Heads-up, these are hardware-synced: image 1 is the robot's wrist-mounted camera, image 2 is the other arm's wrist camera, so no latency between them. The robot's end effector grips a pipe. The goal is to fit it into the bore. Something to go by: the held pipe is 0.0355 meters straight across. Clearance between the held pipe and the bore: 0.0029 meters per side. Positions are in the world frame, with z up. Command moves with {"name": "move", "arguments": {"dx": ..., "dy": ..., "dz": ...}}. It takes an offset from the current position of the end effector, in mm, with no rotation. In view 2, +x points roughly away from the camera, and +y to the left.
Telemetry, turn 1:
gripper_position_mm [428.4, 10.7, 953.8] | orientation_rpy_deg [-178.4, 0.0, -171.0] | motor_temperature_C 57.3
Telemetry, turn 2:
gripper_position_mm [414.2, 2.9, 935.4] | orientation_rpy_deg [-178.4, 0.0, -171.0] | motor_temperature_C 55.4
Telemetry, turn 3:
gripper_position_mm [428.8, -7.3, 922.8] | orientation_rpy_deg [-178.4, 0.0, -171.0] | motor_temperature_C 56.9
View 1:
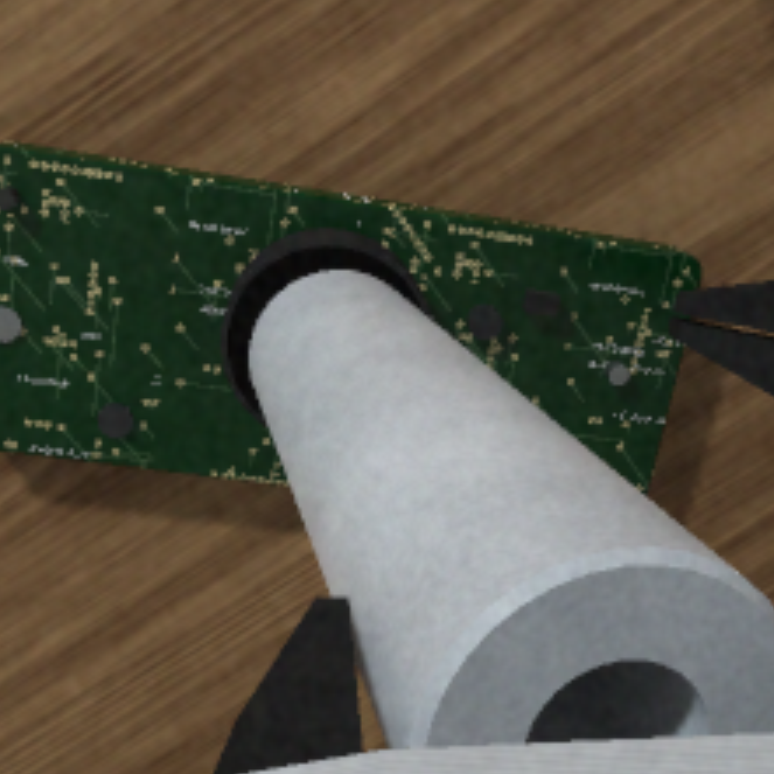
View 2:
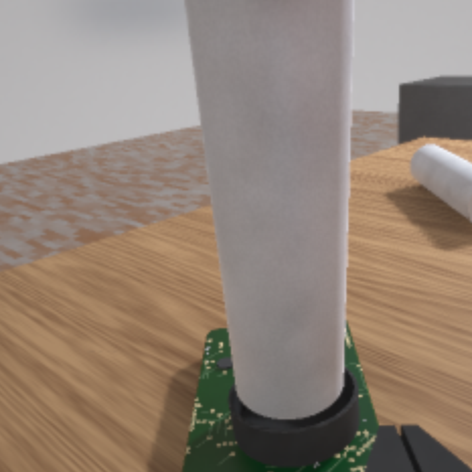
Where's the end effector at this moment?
[428.8, -7.3, 922.8]

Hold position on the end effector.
{"name": "move", "arguments": {"dx": 0.0, "dy": 0.0, "dz": 0.0}}
